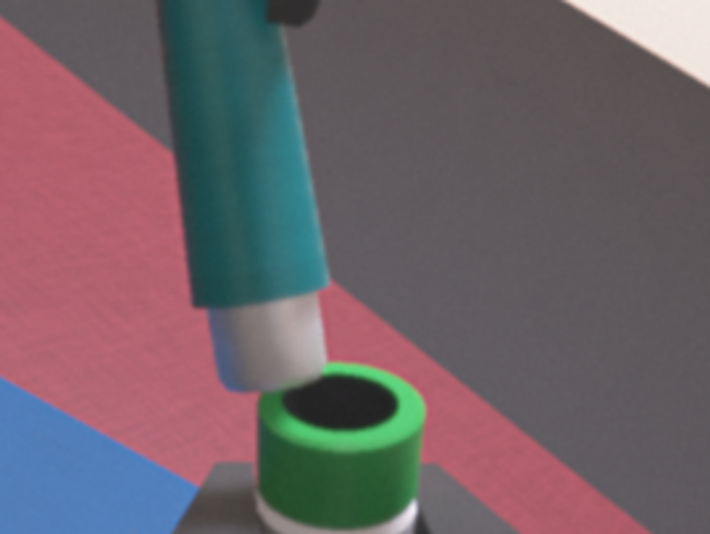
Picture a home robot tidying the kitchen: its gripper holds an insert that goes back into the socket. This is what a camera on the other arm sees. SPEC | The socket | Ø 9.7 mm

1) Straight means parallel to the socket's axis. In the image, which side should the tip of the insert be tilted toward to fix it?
Left

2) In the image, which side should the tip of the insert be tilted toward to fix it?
Left

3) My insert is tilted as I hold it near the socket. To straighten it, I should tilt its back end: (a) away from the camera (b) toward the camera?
b

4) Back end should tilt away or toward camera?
toward

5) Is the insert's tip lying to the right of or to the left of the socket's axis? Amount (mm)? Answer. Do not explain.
left, 6 mm

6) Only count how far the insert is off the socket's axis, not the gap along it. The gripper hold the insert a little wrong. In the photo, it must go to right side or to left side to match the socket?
Right side

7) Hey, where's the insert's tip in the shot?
(272, 380)

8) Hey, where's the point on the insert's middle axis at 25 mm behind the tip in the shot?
(226, 70)

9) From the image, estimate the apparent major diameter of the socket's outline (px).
118 px

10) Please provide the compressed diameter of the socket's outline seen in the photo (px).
60 px

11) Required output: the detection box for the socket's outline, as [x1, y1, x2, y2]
[281, 372, 399, 432]

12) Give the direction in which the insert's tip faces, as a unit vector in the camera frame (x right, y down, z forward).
[0.17, 0.96, 0.22]

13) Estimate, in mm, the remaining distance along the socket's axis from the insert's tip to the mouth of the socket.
2 mm

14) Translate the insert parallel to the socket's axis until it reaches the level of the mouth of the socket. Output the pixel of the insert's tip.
(272, 396)

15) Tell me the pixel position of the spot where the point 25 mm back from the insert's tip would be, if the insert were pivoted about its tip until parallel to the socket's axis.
(279, 78)

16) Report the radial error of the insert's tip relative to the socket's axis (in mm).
6 mm
